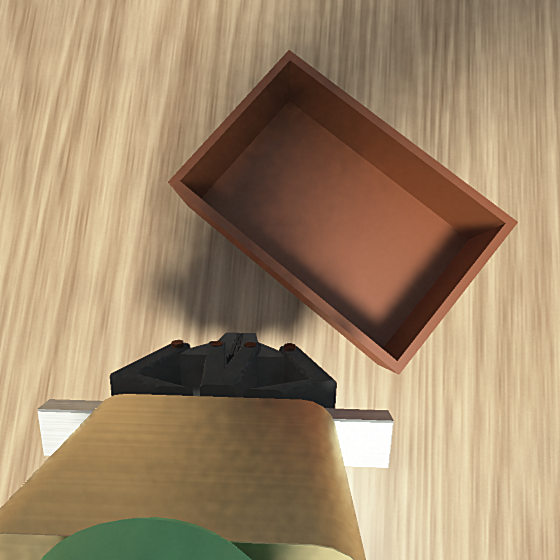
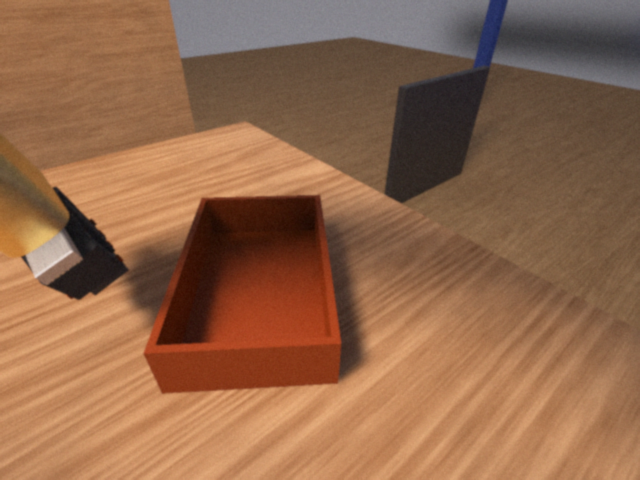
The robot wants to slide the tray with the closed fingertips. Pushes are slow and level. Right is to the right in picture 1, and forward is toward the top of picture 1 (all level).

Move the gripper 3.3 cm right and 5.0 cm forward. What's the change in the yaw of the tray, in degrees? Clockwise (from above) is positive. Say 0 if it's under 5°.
0

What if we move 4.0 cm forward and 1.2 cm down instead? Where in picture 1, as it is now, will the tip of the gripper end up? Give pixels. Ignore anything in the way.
[245, 271]

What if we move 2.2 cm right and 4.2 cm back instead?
[289, 454]

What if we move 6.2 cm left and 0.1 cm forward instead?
[102, 353]

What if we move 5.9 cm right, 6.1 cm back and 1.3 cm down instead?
[368, 487]
